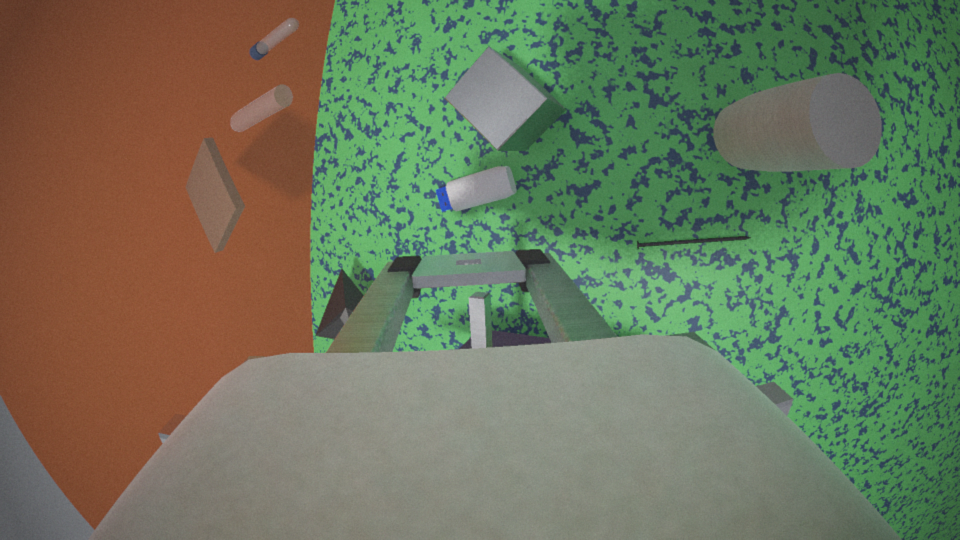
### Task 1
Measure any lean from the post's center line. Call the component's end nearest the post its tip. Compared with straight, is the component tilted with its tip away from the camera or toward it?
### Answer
It's tilted with its tip toward the camera.
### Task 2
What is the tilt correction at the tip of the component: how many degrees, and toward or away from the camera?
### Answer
4° away from the camera
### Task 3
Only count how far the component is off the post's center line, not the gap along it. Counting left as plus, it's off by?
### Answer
3.4 mm
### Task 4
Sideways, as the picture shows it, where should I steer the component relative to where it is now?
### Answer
Further right
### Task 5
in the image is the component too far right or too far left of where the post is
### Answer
too far left
